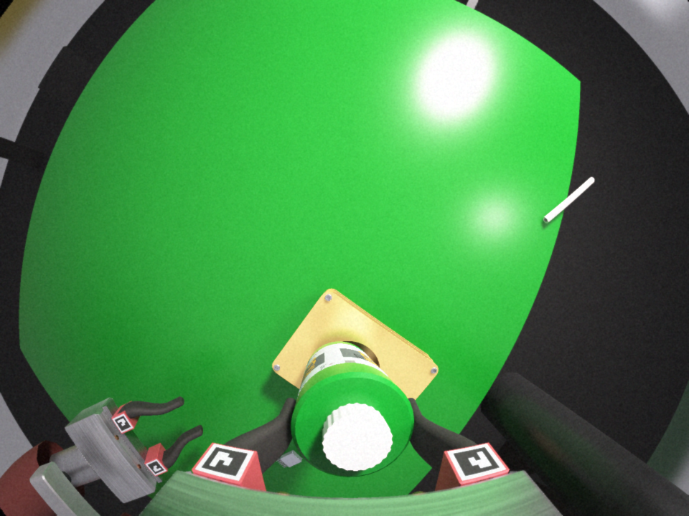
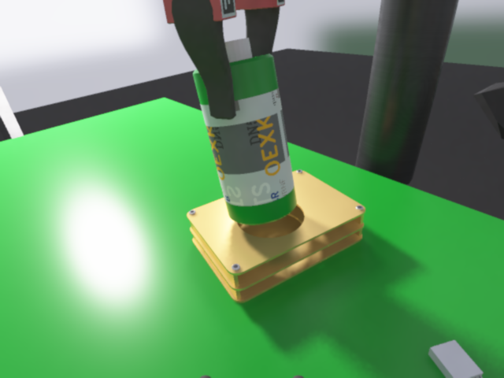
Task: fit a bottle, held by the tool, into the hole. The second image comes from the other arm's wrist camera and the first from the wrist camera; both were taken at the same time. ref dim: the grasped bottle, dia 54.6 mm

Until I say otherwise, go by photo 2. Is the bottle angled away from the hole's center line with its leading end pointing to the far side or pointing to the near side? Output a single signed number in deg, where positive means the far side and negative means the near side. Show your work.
If it were straight, the bottle would be seen about 55° from end-on
It's seen about 65° from end-on
Its back end leans 65 - 55 = 10° to the far side, so its leading end points to the near side
Answer: -10
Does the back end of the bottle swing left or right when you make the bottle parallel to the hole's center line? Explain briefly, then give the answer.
Leading end at (262, 208)
50 mm back along its center line: (250, 148)
If it were straight, that would be at (258, 151)
The difference has a component of 8.1 px left
At about 1.39 px/mm, that's 8.1 / 1.39 = 5.8 mm
Its back end leans asin(5.8 / 50) = 7° that way, so its leading end points right
Answer: right
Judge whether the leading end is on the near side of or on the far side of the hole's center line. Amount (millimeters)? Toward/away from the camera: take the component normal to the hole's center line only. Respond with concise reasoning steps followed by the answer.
Photo 2: leading end at (262, 208), hole at (270, 215)
Photo 1: leading end at (338, 373), hole at (347, 371)
Let g be the gap along the axis, d the offset away from photo 2's camera, and s the offset to the right in photo 2
s ≈ -5.5 mm
In photo 2 it looks 5.8 mm out along the axis: 0.81 g + 0.59 d + 0.01 s = 5.8
In photo 1 it looks -7.4 mm across the axis (right is positive): 0.91 d + 0.42 s = -7.4
Solving: g = 11.3 mm, d = -5.6 mm
Answer: 5.6 mm to the near side
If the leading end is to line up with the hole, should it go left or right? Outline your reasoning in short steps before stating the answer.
Leading end at (262, 208), hole at (270, 215)
Gap along the axis ≈ 11.3 mm
Pushed straight in, it lands at (263, 220)
Its miss has a component of 6.8 px left
Scale that way ≈ 1.23 px/mm
Offset = 6.8 / 1.23 = 5.5 mm
Answer: right
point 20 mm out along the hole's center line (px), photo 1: (347, 380)
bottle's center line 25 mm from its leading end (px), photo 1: (340, 381)
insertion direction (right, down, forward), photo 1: [0.00, 0.00, 1.00]
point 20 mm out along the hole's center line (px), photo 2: (268, 195)
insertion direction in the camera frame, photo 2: [0.08, 0.85, 0.52]
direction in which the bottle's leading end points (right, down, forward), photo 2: [0.20, 0.91, 0.37]
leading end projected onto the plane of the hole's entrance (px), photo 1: (339, 368)
